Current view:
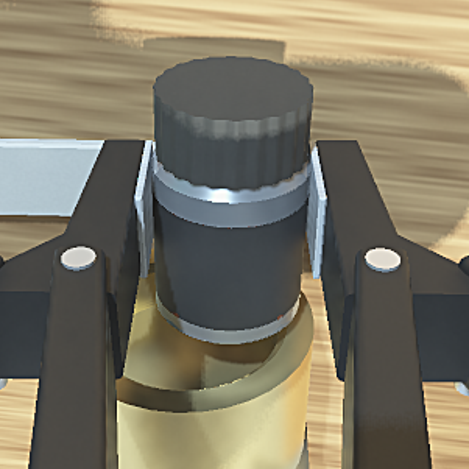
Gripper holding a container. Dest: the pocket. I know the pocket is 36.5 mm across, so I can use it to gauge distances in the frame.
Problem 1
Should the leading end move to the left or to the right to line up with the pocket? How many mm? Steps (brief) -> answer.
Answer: Leading end at [227, 303], pocket at [186, 317]
Gap along the axis ≈ 3.1 mm
Pushed straight in, it lands at [227, 315]
Its miss has a component of 40.3 px to the right
Scale that way ≈ 5.09 px/mm
Offset = 40.3 / 5.09 = 7.9 mm
Final answer: 7.9 mm left
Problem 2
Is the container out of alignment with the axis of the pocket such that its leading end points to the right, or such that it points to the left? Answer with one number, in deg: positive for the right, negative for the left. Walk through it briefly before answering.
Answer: Leading end at [227, 303]
30 mm back along its center line: [231, 169]
If it were straight, that would be at [229, 169]
The difference has a component of 2.0 px to the right
At about 5.73 px/mm, that's 2.0 / 5.73 = 0.3 mm
Its rear end leans asin(0.3 / 30) = 1° that way, so its leading end points to the left
Final answer: -1
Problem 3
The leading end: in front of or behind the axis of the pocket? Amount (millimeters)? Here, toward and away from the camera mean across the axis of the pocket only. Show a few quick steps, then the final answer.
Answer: Leading end at [227, 303], pocket at [186, 317]
Gap along the axis ≈ 3.1 mm
Pushed straight in, it lands at [227, 315]
Its miss has a component of 1.9 px away from the viewer
Scale that way ≈ 3.31 px/mm
Offset = 1.9 / 3.31 = 0.6 mm
Final answer: 0.6 mm behind
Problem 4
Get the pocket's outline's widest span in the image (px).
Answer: 186
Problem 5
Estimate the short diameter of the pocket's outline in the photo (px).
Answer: 121
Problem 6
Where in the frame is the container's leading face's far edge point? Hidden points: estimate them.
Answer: [225, 267]
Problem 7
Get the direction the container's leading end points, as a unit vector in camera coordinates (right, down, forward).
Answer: [-0.01, 0.84, 0.54]
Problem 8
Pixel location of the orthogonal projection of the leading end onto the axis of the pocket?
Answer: [186, 305]
